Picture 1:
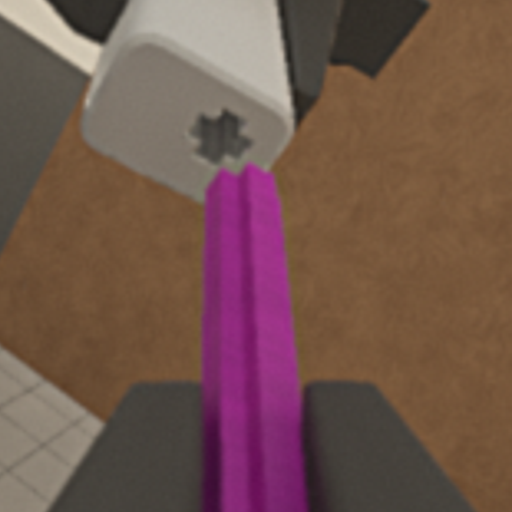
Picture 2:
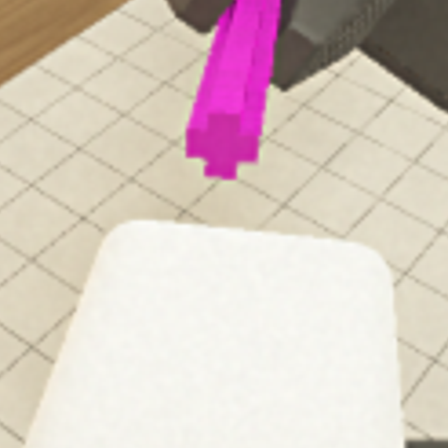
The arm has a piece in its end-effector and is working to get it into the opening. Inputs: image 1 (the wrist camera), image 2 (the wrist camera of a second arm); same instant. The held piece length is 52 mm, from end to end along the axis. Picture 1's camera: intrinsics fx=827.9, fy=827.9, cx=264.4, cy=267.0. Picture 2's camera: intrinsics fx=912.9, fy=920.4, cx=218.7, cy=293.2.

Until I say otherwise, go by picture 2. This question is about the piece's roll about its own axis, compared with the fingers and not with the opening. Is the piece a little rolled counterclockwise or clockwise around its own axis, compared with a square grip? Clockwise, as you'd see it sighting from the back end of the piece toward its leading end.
Clockwise

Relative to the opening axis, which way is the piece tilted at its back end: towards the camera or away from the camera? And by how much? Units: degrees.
0 deg

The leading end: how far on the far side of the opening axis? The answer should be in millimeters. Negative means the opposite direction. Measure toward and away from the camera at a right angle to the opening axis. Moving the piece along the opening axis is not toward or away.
-4.8

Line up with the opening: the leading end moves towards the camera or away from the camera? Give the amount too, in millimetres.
4.8 mm away
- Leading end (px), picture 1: [242, 193]
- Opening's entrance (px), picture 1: [219, 139]
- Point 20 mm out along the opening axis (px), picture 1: [220, 227]
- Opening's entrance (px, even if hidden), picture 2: [195, 298]
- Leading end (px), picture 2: [221, 146]
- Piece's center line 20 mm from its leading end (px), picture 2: [239, 68]
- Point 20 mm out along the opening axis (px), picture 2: [219, 184]
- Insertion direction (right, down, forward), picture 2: [-0.11, 0.59, -0.80]
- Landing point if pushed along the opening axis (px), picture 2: [197, 252]
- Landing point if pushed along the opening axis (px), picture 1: [239, 110]
